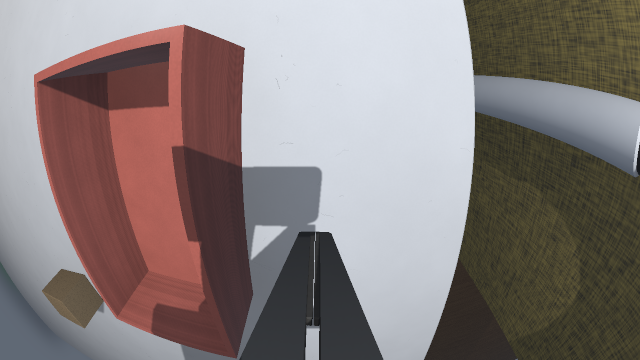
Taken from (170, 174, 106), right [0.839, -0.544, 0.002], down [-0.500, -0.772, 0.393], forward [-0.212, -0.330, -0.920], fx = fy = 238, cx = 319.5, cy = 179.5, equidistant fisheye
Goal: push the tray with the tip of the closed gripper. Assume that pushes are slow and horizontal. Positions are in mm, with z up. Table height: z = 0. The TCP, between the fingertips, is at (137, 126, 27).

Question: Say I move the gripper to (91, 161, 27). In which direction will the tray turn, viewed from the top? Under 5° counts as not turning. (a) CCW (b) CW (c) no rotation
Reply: c

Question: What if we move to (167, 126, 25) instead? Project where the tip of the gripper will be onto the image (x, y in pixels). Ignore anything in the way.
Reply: (381, 197)

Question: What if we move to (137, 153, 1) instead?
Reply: (284, 161)

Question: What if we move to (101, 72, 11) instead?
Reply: (315, 301)

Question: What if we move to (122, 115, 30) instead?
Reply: (301, 269)

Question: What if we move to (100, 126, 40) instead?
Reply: (243, 287)

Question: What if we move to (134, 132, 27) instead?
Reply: (300, 227)

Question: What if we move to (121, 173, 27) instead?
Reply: (211, 163)
